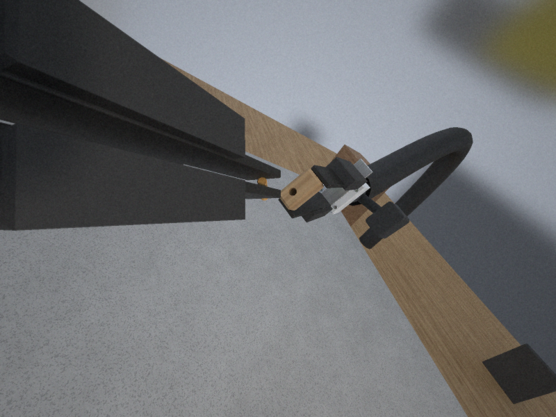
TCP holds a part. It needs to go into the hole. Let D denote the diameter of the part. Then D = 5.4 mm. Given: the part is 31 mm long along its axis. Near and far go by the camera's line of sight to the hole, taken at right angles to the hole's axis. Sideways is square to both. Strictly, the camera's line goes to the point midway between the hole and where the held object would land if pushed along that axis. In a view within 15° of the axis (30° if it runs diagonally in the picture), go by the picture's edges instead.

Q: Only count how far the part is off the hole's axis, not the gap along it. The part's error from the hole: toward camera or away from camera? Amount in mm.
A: Away from camera, 5.5 mm.
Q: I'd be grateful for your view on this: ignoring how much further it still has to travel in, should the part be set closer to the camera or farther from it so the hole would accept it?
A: closer
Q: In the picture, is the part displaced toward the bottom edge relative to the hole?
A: Yes
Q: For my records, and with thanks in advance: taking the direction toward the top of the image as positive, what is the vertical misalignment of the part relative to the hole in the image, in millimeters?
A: -10.9 mm
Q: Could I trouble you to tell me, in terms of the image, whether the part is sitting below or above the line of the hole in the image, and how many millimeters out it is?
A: Below, 10.9 mm
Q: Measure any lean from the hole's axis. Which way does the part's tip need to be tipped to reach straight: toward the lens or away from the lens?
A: Toward the lens, by 15°.
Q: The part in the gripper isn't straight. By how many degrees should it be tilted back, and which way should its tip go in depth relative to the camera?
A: 15°, tip toward the camera
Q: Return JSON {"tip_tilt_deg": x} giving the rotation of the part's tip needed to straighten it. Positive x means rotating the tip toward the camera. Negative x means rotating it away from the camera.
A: {"tip_tilt_deg": 15}
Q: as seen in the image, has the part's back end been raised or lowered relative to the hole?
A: it's been raised.
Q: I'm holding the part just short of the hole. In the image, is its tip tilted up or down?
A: Down
